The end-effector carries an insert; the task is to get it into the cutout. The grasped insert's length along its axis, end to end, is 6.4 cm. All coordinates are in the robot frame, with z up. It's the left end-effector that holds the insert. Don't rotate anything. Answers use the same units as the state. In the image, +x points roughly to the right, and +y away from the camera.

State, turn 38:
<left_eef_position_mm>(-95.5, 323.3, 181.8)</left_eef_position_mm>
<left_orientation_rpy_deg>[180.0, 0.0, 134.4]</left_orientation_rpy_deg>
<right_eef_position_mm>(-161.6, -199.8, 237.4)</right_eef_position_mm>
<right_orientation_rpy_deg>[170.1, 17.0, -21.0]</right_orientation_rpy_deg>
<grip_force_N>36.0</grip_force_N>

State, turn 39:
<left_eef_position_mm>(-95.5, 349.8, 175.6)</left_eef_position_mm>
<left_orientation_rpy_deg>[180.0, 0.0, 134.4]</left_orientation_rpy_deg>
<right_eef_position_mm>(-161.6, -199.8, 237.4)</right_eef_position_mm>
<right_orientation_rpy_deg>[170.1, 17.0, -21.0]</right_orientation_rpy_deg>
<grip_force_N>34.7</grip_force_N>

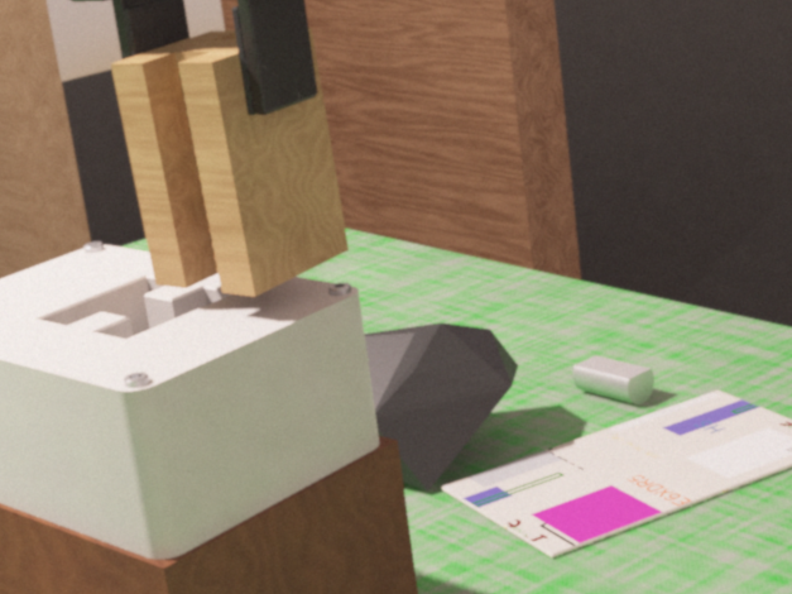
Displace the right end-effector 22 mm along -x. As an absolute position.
(-183.6, -199.8, 237.4)
